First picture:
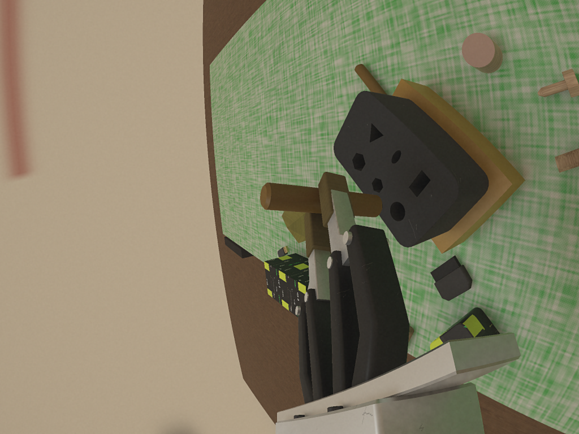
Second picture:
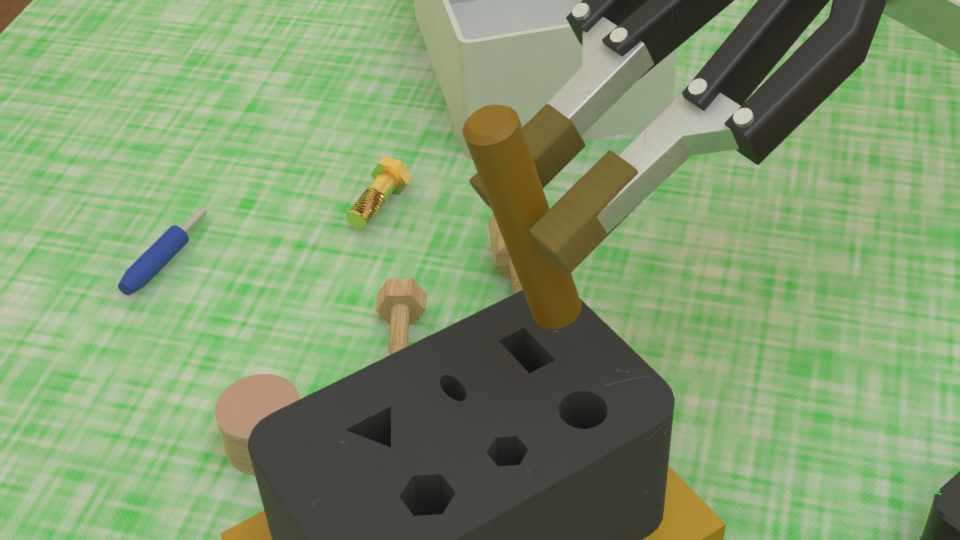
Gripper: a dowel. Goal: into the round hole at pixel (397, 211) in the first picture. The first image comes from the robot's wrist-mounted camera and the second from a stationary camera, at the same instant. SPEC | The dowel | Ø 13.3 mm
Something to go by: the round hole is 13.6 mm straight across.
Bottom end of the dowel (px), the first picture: [376, 206]
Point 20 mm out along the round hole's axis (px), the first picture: [378, 216]
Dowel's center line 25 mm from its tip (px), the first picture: [342, 202]
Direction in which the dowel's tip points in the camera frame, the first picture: [0.91, 0.05, 0.40]
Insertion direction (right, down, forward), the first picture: [0.86, -0.17, 0.49]
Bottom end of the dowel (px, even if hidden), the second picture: [558, 313]
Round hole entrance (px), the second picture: [583, 409]
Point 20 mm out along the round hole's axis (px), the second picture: [584, 360]
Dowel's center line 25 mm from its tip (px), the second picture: [536, 251]
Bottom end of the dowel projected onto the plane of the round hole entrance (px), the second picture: [558, 385]
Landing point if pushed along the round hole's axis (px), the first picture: [405, 200]
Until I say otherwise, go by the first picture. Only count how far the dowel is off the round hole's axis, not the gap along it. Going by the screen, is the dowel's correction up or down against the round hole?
The correction is down on the screen.
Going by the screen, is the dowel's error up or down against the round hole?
The error is up on the screen.
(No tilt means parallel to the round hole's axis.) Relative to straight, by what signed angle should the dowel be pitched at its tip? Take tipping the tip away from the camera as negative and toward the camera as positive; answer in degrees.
-4°
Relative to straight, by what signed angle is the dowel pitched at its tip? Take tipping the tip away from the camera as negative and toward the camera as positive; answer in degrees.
+4°
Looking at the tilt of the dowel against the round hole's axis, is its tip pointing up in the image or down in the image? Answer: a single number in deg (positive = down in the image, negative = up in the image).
13
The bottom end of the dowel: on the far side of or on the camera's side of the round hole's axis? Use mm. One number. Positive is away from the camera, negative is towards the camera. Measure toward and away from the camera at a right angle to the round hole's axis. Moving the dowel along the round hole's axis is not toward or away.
-9.4
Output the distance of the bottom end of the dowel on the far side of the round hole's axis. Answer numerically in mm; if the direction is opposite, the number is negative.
-9.4
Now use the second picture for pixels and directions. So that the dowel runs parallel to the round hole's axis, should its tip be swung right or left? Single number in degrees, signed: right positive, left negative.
-13
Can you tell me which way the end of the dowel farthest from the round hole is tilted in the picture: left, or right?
Left
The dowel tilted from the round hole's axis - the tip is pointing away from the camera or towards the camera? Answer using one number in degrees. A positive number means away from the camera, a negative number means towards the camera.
5
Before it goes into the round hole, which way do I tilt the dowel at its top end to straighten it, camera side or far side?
Far side
